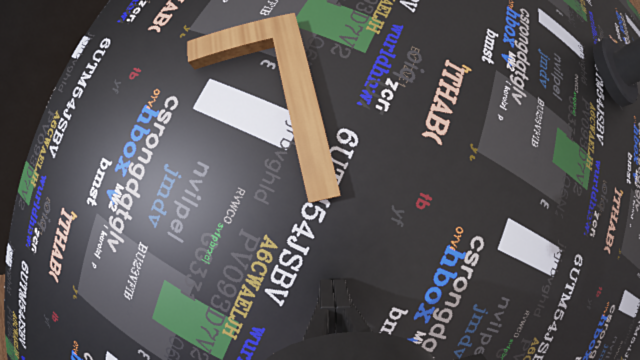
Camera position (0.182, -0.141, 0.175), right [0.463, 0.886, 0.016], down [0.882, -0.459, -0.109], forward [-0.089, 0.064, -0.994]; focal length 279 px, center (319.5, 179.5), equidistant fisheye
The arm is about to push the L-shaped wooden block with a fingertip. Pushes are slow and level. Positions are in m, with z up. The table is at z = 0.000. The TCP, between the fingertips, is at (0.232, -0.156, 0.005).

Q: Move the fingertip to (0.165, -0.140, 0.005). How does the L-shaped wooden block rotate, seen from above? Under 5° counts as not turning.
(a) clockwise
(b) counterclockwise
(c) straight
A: c

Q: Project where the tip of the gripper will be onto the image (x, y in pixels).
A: (303, 185)

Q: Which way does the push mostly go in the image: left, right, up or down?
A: up

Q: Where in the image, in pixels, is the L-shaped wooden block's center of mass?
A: (275, 78)
